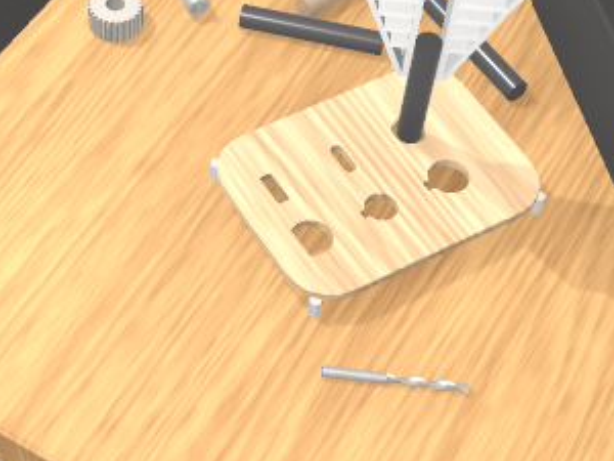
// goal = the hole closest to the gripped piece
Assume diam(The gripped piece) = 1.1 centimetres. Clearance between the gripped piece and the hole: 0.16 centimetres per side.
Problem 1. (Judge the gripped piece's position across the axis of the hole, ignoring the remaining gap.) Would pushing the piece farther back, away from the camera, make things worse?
No
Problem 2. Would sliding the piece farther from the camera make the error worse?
No
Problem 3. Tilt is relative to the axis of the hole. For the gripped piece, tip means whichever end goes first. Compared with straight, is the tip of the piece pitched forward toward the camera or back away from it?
The tip is pitched back away from the camera.
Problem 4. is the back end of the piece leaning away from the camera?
no
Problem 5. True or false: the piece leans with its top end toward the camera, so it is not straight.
True
